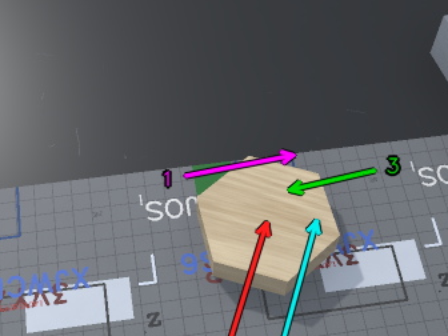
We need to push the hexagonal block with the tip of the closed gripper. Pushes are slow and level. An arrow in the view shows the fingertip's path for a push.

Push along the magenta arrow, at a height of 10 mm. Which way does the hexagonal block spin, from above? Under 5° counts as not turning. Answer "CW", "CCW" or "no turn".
CW

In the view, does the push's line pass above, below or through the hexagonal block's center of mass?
Above it

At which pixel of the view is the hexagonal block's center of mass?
(266, 224)

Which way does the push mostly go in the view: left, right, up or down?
right

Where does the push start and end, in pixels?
From (186, 175) to (293, 155)
